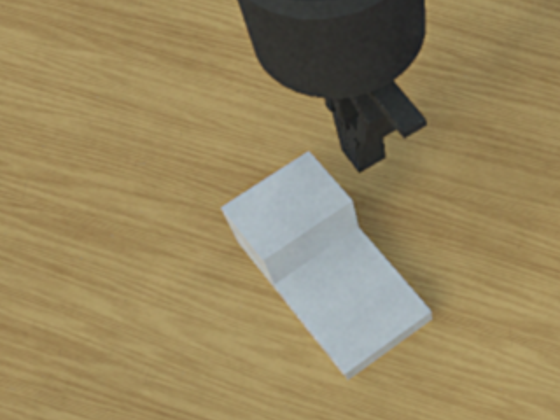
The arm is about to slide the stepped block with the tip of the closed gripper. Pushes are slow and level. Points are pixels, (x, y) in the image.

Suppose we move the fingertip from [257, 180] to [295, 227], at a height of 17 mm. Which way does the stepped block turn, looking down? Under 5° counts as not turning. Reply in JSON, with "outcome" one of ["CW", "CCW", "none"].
{"outcome": "none"}
